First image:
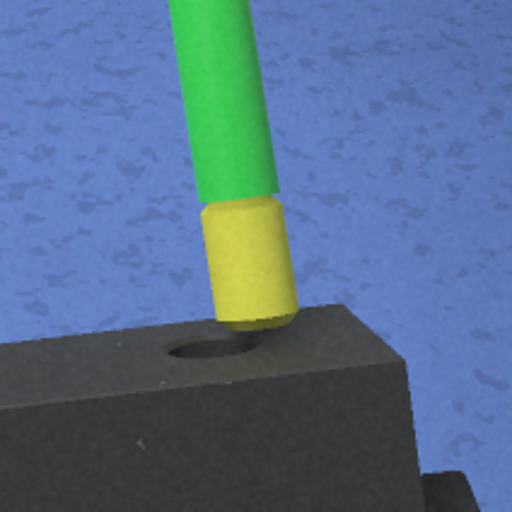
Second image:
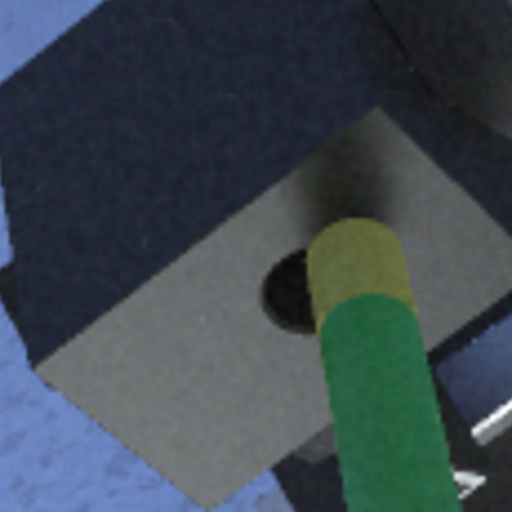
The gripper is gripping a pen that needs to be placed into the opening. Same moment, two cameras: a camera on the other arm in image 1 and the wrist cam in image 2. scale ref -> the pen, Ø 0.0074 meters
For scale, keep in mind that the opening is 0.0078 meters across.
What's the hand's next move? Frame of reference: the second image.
Tilt the pen's rear end 4° right and 5° to the far side, pivoting on its leading end. Shift the pen 3.6 mm left and 3.2 mm to the far side. Then slide it straight in.
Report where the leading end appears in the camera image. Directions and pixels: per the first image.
x=259, y=325
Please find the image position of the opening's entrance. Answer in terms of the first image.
x=212, y=345
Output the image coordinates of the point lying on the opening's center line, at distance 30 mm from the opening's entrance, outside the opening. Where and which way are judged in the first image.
x=171, y=5
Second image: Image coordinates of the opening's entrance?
x=315, y=290
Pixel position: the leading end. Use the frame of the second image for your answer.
x=353, y=252
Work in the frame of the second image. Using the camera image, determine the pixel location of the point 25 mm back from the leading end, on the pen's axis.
x=392, y=449
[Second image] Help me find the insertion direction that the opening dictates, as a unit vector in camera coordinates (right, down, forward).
[-0.17, -0.54, 0.83]
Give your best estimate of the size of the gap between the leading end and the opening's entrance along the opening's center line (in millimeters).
0.9 mm
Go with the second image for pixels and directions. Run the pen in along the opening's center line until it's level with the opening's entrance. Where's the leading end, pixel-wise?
x=350, y=245
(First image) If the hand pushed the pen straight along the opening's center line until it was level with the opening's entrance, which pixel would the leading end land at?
x=260, y=335
